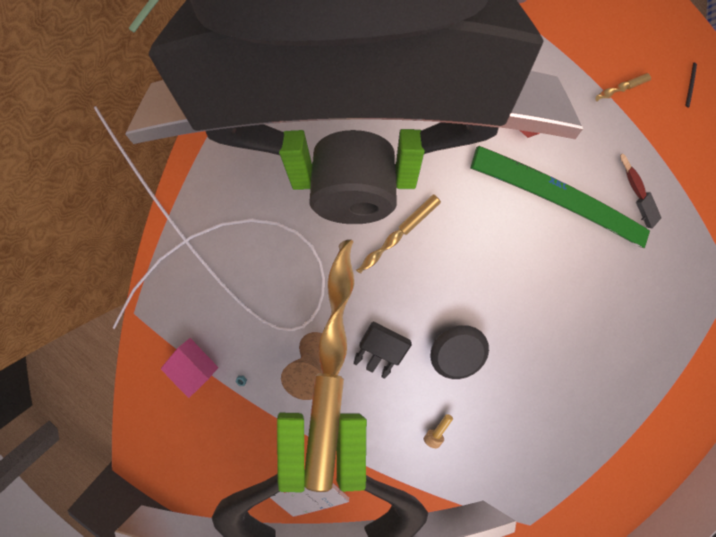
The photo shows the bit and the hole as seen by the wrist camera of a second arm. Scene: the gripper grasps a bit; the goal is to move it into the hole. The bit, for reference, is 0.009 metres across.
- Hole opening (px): (364, 209)
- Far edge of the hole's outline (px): (363, 215)
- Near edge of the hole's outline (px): (364, 203)
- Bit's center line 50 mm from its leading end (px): (328, 389)
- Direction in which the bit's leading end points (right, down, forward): [0.10, -0.92, 0.38]
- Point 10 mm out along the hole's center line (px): (363, 234)
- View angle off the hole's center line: 64.8°
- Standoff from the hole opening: 13.7 mm
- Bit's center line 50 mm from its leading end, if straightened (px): (343, 389)
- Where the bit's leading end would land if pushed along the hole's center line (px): (346, 209)
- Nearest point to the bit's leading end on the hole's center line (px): (363, 244)
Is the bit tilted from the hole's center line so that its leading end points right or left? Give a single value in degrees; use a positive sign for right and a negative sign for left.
5.1
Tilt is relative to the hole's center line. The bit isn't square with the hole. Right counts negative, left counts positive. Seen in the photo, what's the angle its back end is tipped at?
5.1°
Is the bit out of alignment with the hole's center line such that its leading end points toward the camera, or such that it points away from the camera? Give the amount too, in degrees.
Away, 7.7°
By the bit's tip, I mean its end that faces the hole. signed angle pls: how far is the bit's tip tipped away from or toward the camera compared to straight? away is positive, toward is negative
+7.7°
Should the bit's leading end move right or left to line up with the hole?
Right
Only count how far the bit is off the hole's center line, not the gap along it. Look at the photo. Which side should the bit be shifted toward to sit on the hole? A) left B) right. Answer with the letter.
B
